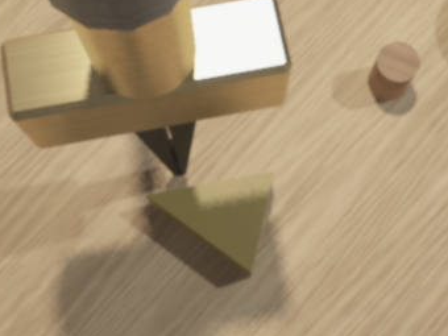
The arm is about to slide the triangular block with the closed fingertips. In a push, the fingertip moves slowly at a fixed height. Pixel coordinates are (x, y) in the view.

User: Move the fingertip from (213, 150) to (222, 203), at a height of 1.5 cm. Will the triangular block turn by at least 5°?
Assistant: No.
